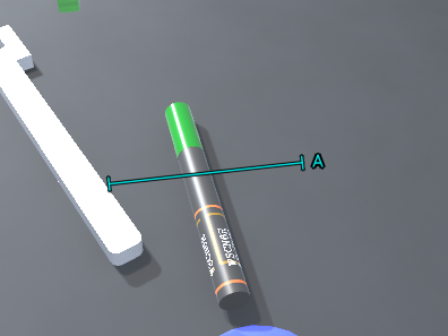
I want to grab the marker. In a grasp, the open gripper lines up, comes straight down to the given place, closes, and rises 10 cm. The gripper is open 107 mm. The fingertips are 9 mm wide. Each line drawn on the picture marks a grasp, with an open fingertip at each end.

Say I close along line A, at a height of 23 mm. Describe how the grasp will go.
The fingers miss it, and close on air.
